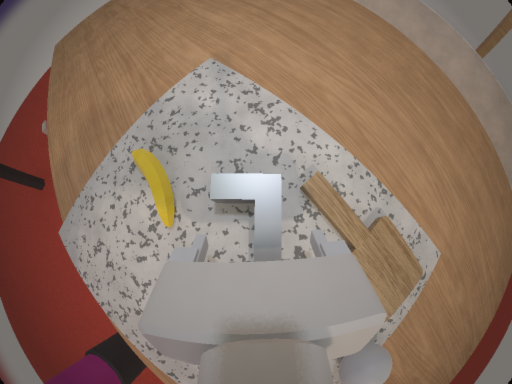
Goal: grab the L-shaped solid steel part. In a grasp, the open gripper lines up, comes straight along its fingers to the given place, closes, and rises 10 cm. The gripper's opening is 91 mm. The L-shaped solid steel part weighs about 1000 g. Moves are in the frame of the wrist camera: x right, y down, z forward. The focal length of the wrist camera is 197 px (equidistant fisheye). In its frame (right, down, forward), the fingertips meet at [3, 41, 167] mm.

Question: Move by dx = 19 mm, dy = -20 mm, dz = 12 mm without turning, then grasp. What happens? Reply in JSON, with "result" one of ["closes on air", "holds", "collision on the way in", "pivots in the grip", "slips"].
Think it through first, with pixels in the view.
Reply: Open fingertips: [229, 216] and [326, 211]
Their height above the table: 39 mm
Way in: clear.
Between the pads: nothing. They close 5 mm short of it.
Answer: {"result": "closes on air"}
